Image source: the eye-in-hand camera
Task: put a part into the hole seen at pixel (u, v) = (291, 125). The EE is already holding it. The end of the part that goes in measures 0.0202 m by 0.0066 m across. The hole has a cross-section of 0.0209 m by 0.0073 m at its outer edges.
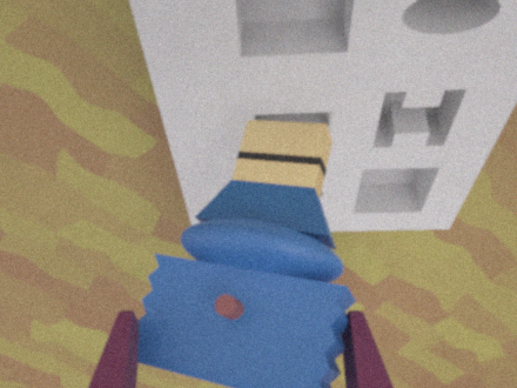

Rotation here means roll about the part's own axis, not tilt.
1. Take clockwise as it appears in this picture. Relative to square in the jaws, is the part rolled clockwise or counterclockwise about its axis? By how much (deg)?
19.5° counterclockwise
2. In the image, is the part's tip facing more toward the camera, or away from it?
away
